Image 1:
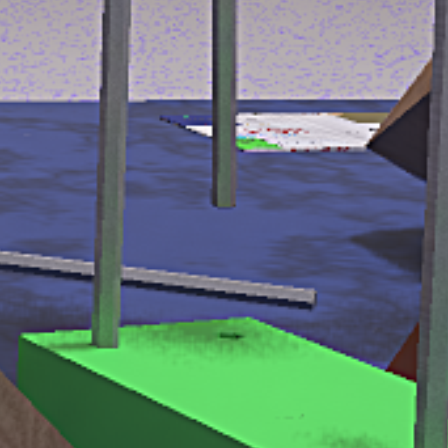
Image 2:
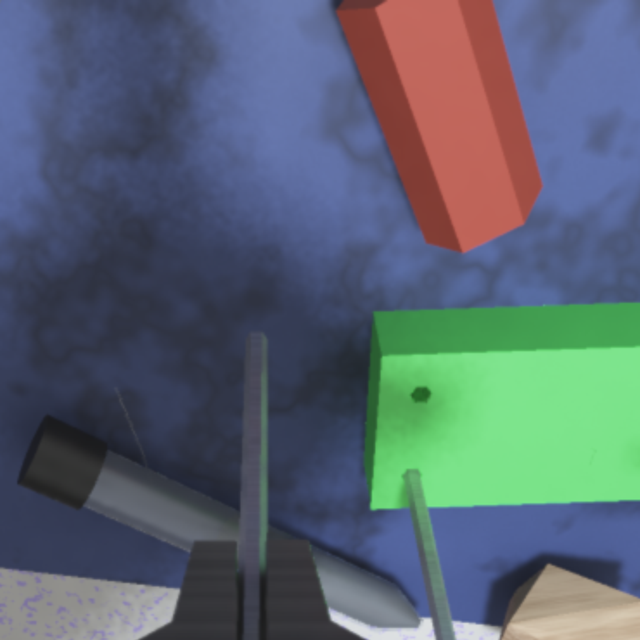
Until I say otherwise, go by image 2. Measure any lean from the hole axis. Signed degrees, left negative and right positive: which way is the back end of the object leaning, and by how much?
-2°
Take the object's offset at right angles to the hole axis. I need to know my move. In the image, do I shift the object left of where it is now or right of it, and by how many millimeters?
Right of it, 29.9 mm
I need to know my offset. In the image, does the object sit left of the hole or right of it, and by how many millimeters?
Left of it, 29.9 mm
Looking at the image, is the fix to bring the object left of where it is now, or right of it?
The fix is to bring it right.
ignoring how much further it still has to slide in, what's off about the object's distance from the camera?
it's too close
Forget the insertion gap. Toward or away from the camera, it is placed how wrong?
Too much toward the camera
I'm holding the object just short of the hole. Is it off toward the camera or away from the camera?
It's off toward the camera.
